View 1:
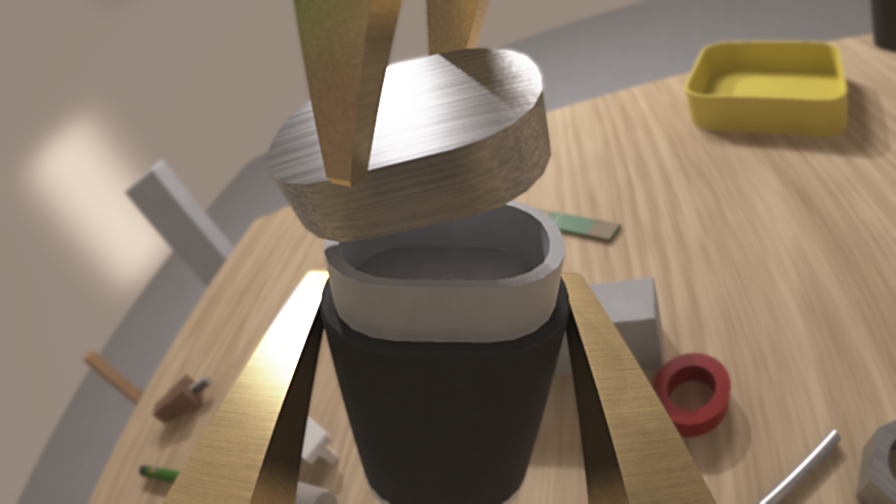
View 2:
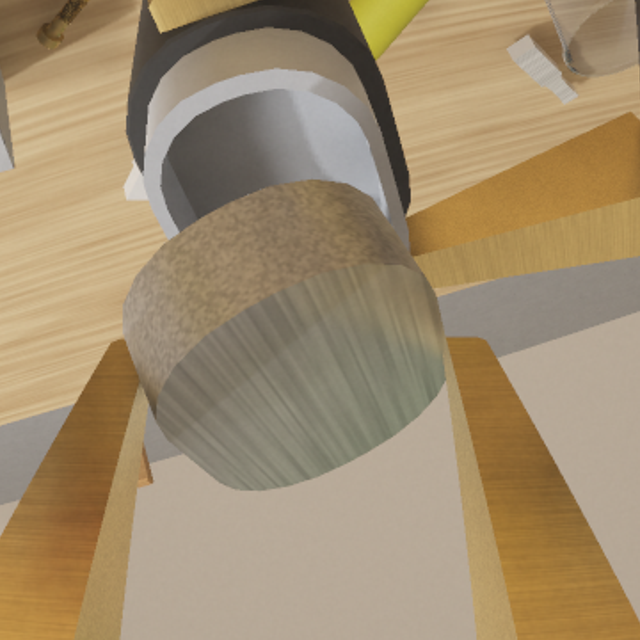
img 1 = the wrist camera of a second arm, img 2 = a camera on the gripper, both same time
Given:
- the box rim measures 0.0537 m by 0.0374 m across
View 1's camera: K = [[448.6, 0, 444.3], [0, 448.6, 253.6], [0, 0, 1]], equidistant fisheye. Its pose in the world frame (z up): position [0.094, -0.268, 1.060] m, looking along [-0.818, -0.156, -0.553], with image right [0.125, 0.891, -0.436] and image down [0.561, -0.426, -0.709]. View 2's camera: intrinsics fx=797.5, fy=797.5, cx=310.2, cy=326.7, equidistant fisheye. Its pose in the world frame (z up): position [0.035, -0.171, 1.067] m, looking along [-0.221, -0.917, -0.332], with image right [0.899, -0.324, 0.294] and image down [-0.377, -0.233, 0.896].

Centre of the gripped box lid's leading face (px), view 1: [418, 163]
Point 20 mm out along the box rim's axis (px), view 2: [297, 304]

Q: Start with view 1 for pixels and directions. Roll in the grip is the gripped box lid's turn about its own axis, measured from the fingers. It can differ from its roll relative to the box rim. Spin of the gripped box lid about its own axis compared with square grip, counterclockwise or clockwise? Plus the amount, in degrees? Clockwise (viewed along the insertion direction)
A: 15° counterclockwise
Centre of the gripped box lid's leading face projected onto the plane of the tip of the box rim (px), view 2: [268, 252]
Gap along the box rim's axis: 15.3 mm
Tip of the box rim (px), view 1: [444, 234]
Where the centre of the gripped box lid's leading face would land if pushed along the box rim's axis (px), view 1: [420, 224]
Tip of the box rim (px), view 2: [284, 219]

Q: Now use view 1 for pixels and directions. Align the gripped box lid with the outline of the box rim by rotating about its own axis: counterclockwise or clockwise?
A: Clockwise

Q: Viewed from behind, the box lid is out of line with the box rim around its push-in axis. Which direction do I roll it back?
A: Clockwise
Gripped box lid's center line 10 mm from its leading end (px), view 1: [404, 126]
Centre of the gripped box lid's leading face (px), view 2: [277, 316]

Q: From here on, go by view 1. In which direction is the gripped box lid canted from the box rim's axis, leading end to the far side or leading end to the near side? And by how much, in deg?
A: 13° to the far side

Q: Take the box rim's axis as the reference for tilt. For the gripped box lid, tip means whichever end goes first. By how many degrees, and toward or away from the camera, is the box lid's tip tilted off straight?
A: 13 degrees, away from the camera.
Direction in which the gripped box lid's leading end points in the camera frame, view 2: [-0.41, -0.76, 0.51]
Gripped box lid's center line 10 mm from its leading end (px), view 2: [304, 368]
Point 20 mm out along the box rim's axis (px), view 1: [444, 150]

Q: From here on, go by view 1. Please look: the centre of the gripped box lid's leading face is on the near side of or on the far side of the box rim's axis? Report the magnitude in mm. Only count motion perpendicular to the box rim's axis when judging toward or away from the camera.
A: 4.8 mm to the far side

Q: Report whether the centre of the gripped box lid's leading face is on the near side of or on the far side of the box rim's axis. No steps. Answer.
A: Far side
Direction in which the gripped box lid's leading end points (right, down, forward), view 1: [0.25, 0.64, 0.72]

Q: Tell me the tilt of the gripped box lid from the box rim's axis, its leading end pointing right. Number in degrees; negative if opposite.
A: 15

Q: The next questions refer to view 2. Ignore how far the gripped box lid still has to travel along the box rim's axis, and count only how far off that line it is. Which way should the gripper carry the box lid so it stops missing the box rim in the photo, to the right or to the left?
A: It should carry it to the right.

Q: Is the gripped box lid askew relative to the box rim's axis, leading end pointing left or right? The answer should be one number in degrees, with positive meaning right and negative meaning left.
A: -16
